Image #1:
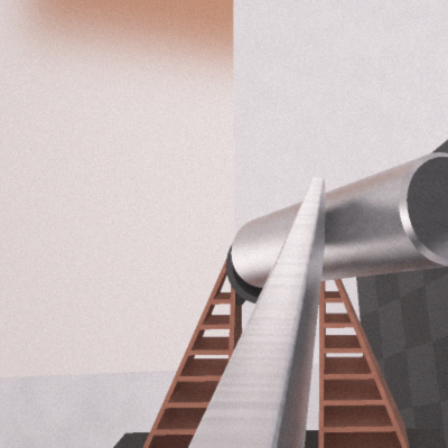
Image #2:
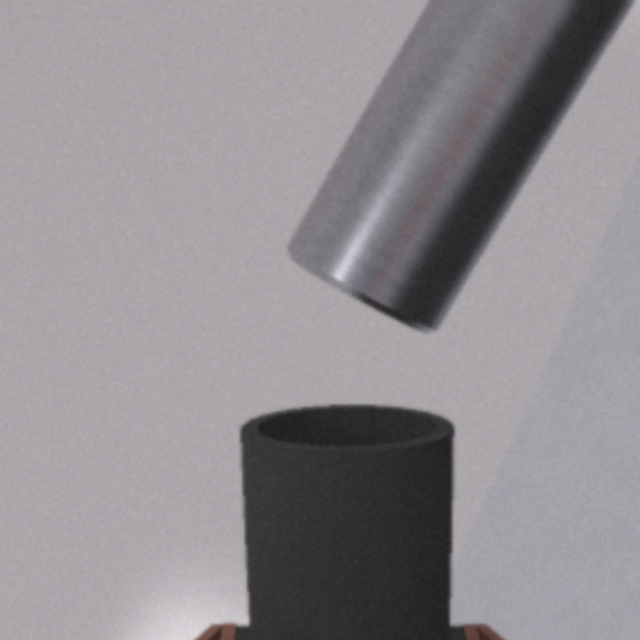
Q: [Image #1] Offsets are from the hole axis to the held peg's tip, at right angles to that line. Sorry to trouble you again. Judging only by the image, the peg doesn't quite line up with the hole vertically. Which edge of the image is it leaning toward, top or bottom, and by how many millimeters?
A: Top, 2.2 mm
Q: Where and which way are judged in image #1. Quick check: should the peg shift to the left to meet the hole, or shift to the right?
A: It should shift to the left.
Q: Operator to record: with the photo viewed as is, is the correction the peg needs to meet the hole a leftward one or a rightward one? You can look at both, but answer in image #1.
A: Leftward
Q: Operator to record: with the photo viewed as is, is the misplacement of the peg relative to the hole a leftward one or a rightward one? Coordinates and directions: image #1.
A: Rightward
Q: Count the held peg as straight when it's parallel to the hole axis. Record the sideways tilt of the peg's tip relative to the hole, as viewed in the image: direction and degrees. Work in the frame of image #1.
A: Left, 30°
